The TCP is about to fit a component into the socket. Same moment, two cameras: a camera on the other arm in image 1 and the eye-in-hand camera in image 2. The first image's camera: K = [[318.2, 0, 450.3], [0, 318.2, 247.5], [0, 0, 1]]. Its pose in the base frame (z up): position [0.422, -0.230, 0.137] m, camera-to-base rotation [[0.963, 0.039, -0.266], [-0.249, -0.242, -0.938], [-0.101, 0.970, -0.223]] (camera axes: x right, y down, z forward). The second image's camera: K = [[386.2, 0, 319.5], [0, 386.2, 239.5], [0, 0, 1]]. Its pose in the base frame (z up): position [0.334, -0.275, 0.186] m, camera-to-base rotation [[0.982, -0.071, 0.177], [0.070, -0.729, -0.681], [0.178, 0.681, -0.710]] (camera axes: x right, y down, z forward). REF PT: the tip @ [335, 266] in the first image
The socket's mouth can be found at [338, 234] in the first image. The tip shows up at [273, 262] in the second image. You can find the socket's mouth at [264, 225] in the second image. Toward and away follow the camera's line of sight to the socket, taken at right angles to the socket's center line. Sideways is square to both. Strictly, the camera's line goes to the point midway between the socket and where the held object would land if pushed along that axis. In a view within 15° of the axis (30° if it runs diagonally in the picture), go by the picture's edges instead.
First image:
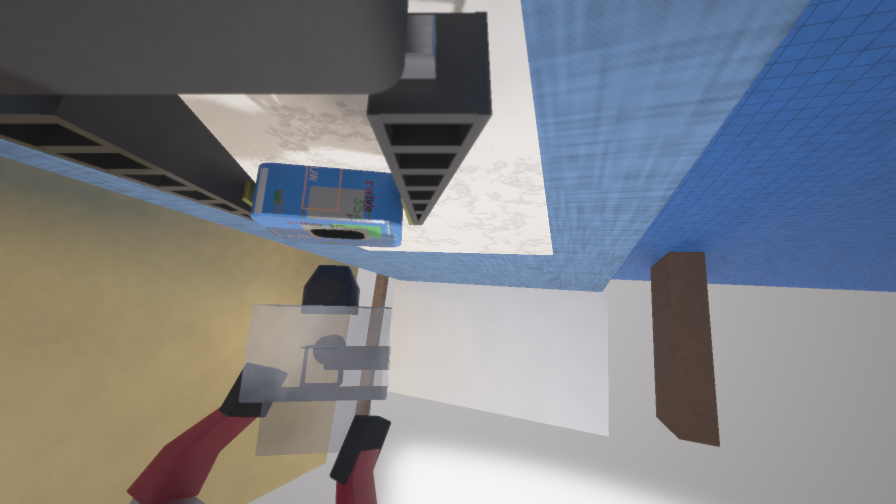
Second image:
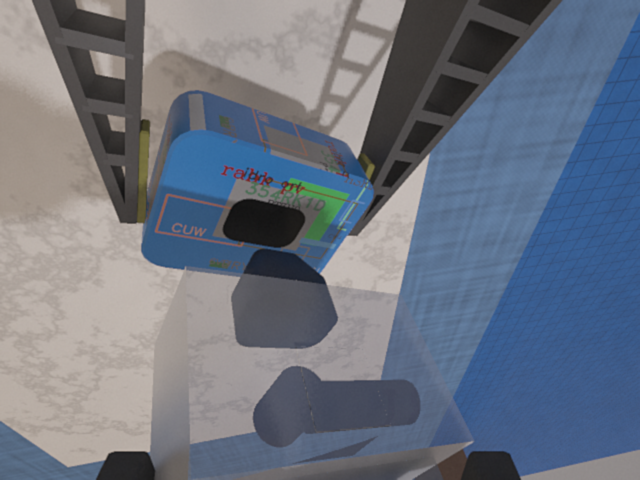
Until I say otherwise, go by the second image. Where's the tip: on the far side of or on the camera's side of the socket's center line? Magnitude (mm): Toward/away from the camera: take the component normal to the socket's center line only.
0.1 mm to the camera's side

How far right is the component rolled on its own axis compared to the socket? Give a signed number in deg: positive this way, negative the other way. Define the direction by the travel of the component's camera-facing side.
0

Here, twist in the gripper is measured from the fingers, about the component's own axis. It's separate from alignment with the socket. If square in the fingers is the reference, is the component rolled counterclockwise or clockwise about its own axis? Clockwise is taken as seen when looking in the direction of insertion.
clockwise

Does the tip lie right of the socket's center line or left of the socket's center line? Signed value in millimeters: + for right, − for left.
-0.2

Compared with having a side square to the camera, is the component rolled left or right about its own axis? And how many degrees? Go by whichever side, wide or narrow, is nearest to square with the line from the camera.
32° right

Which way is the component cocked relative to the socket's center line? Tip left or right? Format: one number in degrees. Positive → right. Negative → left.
0
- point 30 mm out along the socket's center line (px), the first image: [331, 304]
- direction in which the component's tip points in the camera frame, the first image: [0.02, -0.98, 0.22]
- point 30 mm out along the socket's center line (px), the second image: [285, 315]
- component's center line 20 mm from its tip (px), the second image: [288, 330]
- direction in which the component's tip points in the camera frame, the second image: [-0.25, -0.69, 0.67]
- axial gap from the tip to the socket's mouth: 14.1 mm
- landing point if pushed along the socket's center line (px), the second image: [264, 225]
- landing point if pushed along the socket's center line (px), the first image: [338, 234]
